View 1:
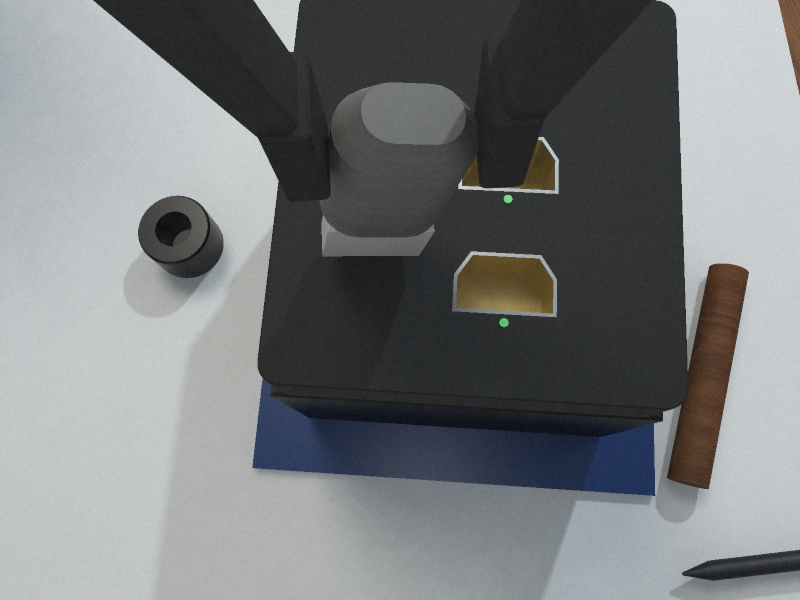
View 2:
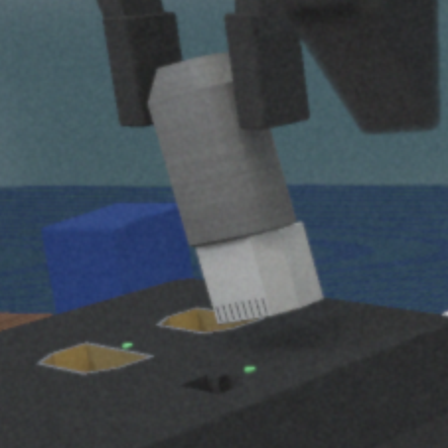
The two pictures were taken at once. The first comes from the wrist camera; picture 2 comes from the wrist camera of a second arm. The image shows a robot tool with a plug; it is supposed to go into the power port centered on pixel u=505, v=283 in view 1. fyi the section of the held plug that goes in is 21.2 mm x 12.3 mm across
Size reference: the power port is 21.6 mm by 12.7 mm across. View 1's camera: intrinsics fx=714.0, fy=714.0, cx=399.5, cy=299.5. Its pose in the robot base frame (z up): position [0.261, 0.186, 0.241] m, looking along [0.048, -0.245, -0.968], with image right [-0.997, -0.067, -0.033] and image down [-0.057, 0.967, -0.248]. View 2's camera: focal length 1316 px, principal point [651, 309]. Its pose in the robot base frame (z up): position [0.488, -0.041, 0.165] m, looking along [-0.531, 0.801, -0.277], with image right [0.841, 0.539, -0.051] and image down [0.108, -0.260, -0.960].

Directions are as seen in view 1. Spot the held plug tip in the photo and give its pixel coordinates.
[369, 229]
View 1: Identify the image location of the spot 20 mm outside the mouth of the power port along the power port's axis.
[516, 256]
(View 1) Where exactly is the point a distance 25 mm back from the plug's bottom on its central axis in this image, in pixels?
[386, 185]
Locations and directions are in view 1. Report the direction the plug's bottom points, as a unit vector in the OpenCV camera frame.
[-0.17, 0.24, 0.96]
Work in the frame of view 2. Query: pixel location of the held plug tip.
[265, 313]
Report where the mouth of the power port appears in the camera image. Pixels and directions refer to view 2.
[205, 321]
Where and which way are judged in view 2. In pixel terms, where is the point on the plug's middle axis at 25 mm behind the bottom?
[231, 195]
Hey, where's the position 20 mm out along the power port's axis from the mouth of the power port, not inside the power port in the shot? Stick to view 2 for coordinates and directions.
[192, 234]
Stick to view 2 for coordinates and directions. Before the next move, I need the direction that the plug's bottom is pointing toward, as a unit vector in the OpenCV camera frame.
[0.22, 0.96, 0.17]
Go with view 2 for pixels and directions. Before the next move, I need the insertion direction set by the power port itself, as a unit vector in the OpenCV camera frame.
[0.05, 0.96, 0.28]
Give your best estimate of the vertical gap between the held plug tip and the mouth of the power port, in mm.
8
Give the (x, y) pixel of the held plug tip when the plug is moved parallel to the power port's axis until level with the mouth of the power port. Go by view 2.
[270, 348]
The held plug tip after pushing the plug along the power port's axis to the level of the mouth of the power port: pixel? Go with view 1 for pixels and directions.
[372, 241]
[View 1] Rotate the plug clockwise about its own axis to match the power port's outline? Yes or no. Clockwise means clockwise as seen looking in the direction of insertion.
yes
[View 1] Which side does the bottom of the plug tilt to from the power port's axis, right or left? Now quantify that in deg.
11.5° left
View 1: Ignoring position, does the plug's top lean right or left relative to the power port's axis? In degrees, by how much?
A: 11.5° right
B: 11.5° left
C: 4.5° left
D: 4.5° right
A
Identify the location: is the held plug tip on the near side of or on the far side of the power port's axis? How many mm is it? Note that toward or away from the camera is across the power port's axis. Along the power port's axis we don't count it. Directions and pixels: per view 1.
8 mm to the far side
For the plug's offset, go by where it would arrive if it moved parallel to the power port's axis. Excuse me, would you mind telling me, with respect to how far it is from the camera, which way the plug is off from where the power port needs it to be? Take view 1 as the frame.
Too far from the camera
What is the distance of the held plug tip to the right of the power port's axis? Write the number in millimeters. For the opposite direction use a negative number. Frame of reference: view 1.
-31
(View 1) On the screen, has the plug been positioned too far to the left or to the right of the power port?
It has been positioned too far to the left.
